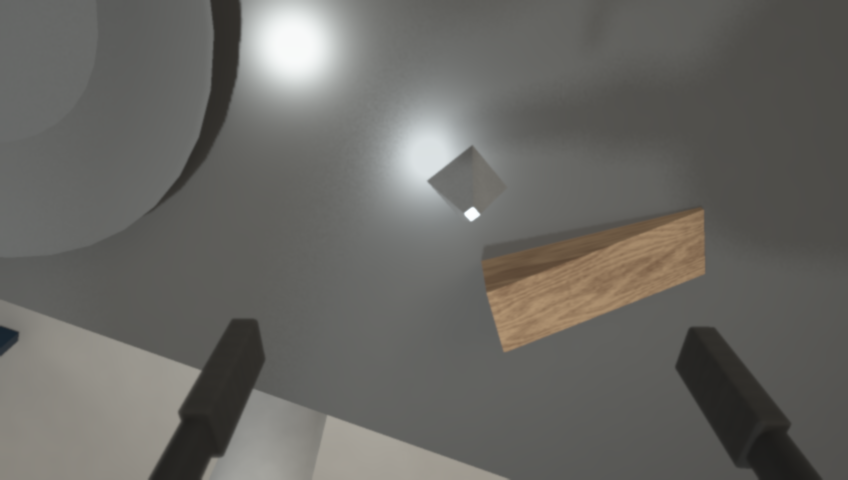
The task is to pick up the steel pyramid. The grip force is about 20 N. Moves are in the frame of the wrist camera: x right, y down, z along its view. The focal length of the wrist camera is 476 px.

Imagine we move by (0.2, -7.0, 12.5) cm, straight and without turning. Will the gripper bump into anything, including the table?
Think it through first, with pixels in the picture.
Path of the gripper's tip: (470, 343) to (450, 145)
Height above the table: 13.4 cm to -0.9 cm
After 13.4 cm, a finger hits the table at (550, 163).
Answer: Yes
